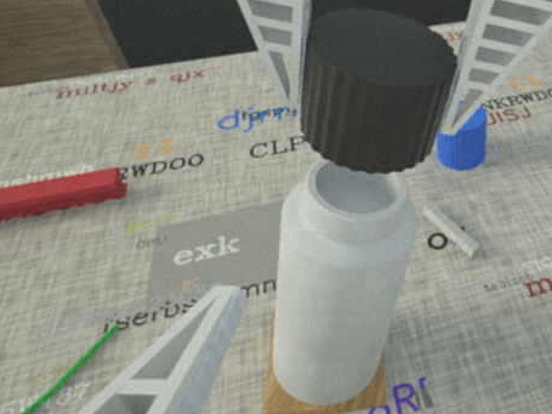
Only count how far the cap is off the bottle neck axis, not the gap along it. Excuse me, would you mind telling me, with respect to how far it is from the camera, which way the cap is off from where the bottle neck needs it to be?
Too near the camera

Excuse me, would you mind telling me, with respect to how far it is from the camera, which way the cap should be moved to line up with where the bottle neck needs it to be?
Farther from the camera
